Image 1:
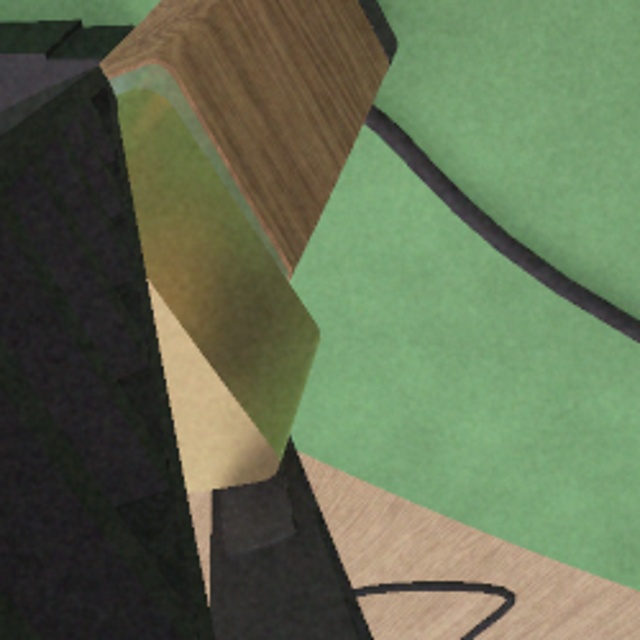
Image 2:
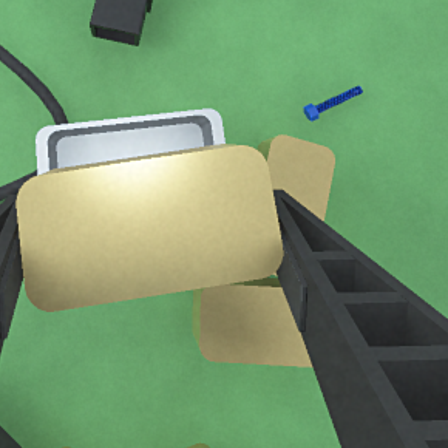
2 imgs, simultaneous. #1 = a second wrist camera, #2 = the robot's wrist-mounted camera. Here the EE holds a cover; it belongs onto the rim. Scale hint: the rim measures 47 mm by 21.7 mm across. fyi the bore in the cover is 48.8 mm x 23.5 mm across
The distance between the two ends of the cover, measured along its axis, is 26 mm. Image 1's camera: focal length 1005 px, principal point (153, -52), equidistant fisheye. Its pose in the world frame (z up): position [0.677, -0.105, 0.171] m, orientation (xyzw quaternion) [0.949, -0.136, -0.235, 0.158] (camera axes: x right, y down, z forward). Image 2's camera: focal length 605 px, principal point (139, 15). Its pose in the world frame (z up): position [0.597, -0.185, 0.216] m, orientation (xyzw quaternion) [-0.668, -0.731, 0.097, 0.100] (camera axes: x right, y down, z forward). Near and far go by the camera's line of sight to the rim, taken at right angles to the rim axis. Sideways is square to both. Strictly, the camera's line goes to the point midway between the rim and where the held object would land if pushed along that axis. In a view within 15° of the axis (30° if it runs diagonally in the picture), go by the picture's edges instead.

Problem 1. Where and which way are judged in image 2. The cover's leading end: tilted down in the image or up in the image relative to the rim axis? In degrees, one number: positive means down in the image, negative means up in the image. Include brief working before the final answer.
Leading end at (146, 210)
20 mm back along its center line: (148, 221)
If it were straight, that would be at (148, 213)
The difference has a component of 8.3 px down in the image
At about 5.06 px/mm, that's 8.3 / 5.06 = 1.6 mm
Its back end leans asin(1.6 / 20) = 5° that way, so its leading end points up in the image
Answer: -5
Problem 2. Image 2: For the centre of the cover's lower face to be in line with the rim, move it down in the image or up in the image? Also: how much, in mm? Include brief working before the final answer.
Leading end at (146, 210), rim at (132, 161)
Gap along the axis ≈ 1.5 mm
Pushed straight on, it lands at (145, 210)
Its miss has a component of 48.9 px down in the image
Scale that way ≈ 4.24 px/mm
Offset = 48.9 / 4.24 = 11.5 mm
Answer: up, 11.5 mm
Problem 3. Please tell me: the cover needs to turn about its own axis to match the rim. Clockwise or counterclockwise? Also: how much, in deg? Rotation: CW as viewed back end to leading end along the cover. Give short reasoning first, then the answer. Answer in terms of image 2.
Across its leading end, its midline runs from (40, 226) to (250, 194)
Matched to the rim, that would run from (40, 222) to (250, 198)
So it's rolled about 2° counterclockwise
Answer: clockwise, 2 degrees
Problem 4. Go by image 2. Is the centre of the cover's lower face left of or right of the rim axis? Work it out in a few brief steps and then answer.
Leading end at (146, 210), rim at (132, 161)
Gap along the axis ≈ 1.5 mm
Pushed straight on, it lands at (145, 210)
Its miss has a component of 13.1 px right
Scale that way ≈ 4.08 px/mm
Offset = 13.1 / 4.08 = 3.2 mm
Answer: right
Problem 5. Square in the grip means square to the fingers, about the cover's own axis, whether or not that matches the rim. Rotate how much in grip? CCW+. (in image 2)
-7°
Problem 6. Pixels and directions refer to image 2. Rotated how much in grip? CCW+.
+7°
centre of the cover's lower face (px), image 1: (178, 245)
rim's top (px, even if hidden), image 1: (129, 264)
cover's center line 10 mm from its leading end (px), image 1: (156, 286)
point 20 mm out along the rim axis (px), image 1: (70, 345)
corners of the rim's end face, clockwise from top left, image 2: (34, 127), (220, 107), (232, 195), (40, 218)
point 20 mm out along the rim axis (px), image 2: (133, 157)
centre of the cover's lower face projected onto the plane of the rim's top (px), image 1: (182, 240)
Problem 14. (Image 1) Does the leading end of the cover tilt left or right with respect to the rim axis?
left
